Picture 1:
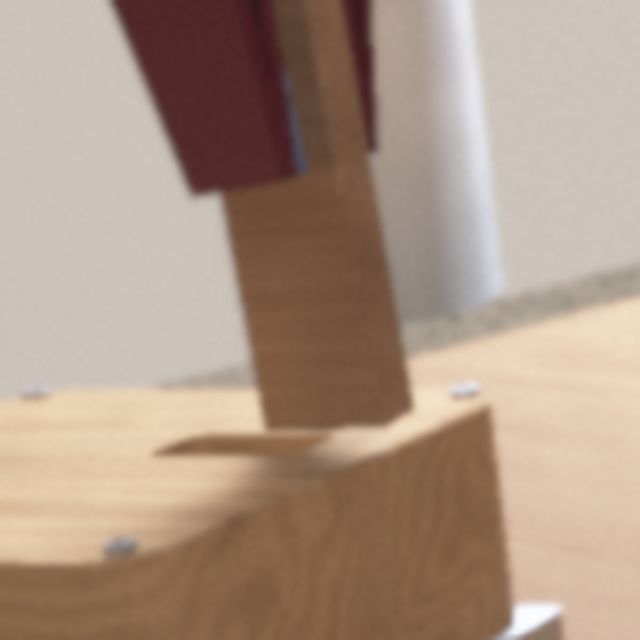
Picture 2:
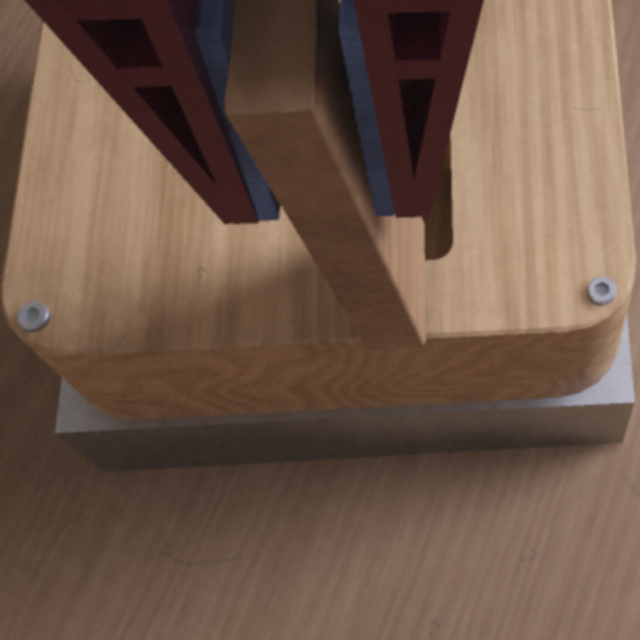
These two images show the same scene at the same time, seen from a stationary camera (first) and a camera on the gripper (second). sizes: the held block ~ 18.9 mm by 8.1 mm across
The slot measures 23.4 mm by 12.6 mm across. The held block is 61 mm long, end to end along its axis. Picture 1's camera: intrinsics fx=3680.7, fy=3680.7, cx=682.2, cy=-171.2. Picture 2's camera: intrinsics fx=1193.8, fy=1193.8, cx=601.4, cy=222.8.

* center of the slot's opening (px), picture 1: [242, 445]
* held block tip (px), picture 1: [339, 419]
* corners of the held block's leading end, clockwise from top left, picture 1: [262, 431], [295, 410], [418, 408], [385, 429]
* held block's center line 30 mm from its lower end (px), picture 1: [297, 194]
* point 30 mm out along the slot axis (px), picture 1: [215, 218]
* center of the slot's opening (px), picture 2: [409, 188]
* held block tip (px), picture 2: [395, 284]
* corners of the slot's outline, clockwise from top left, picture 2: [367, 122], [450, 119], [453, 259], [365, 263]
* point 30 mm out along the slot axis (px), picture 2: [389, 78]
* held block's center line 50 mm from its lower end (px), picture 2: [302, 88]
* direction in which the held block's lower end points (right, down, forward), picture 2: [0.03, 0.44, 0.90]
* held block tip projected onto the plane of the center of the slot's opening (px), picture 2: [398, 294]
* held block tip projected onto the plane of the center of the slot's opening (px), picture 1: [343, 448]
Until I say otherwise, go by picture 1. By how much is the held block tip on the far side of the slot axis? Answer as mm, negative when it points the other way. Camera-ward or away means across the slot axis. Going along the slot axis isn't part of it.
-11.0
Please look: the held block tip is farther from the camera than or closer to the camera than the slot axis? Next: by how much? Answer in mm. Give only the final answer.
closer, 11.0 mm
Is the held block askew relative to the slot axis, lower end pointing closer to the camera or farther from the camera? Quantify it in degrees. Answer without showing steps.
farther, 4.1°
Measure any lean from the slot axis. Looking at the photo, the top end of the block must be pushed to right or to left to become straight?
right
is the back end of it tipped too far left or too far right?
left
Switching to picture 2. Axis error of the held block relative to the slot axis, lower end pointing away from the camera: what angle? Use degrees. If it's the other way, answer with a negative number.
-1.7
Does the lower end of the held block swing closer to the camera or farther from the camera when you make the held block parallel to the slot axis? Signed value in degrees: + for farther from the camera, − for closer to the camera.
1.7
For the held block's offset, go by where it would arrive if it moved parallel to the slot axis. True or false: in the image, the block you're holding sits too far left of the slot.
True
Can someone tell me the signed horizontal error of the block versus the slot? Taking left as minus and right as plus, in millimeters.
-4.5 mm
